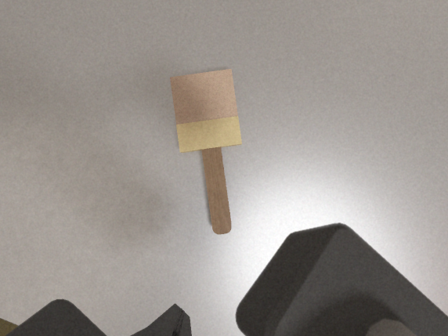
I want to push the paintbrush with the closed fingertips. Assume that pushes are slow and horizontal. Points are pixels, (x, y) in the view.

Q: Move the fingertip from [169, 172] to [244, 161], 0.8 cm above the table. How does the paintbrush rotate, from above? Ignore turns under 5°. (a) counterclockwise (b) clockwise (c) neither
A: a
